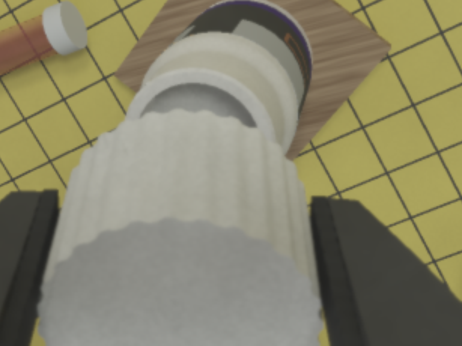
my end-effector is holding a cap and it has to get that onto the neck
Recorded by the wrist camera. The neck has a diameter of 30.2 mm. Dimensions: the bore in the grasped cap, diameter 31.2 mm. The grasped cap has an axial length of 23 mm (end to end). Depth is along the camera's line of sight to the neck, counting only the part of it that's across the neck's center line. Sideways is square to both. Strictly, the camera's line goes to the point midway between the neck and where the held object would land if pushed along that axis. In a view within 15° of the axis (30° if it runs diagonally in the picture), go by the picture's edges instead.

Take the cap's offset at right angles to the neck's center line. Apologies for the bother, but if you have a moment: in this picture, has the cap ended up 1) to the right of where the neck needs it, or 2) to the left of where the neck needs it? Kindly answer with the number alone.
1
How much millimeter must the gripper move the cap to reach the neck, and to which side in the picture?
3.8 mm to the left
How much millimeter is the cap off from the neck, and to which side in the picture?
3.8 mm to the right
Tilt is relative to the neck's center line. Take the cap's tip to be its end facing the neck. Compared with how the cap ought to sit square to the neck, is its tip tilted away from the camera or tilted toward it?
Toward it
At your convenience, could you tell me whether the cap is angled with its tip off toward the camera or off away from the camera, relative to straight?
Toward
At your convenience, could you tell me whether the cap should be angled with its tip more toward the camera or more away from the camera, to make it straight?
Away
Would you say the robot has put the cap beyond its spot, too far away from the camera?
No
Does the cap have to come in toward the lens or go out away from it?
out
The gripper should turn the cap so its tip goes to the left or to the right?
So the tip goes to the right.
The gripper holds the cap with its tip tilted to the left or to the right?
The tip is tilted to the left.
